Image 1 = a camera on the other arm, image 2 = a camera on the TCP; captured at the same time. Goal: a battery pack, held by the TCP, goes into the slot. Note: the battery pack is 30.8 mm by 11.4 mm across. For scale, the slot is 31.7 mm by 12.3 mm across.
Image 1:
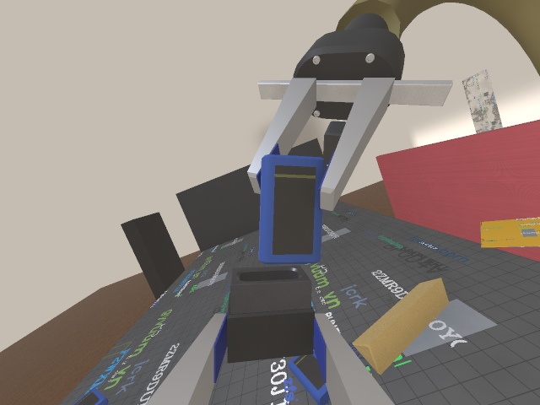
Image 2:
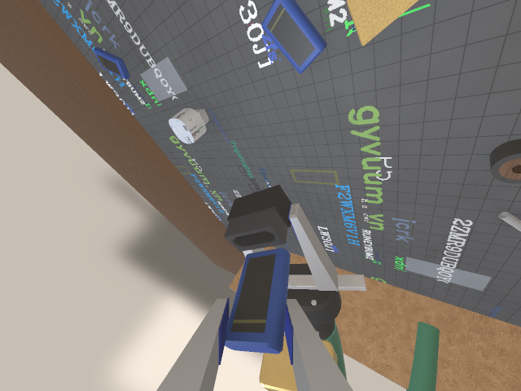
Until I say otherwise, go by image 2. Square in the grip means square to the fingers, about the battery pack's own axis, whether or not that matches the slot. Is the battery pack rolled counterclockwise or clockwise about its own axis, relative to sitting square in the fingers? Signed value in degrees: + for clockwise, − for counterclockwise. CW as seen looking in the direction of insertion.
-31

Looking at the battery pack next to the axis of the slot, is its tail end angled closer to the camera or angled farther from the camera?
Closer
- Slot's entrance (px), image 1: (269, 273)
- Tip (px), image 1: (289, 261)
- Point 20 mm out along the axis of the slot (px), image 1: (269, 236)
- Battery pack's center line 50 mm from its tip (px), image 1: (293, 159)
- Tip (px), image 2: (267, 254)
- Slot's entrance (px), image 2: (253, 240)
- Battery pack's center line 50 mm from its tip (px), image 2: (251, 346)
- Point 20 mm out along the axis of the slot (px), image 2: (247, 268)
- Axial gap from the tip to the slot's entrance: 8.6 mm
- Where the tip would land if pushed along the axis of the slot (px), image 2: (269, 243)
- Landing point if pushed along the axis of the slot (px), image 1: (289, 277)

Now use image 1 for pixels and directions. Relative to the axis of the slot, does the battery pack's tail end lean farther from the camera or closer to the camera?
Farther
